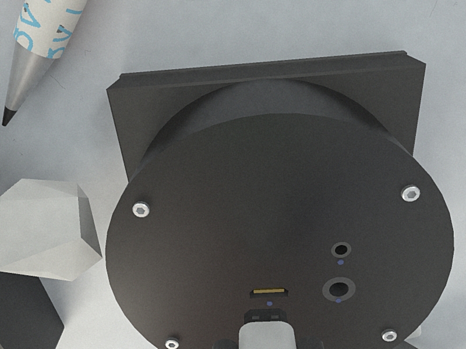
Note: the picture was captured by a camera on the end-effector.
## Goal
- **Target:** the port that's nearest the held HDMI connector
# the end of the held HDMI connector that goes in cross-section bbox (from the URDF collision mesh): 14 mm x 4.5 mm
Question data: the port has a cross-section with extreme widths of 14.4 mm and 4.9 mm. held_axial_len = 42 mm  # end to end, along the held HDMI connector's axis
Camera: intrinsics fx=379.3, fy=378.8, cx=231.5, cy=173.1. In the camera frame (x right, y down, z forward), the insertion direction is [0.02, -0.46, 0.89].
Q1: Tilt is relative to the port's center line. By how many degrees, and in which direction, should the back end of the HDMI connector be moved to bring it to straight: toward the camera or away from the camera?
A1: 7°, away from the camera

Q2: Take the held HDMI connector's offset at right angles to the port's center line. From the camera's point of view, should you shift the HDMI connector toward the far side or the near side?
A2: The far side

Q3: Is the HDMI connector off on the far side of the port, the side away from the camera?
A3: No
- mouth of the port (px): (268, 292)
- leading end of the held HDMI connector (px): (265, 313)
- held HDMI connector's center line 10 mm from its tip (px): (266, 336)
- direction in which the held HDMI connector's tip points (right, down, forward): [0.04, -0.34, 0.94]
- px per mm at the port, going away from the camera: 2.0
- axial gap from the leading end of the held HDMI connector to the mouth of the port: 13.6 mm
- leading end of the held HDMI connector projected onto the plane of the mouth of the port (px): (263, 284)
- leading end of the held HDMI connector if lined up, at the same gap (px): (271, 322)
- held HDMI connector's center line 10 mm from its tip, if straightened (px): (266, 339)
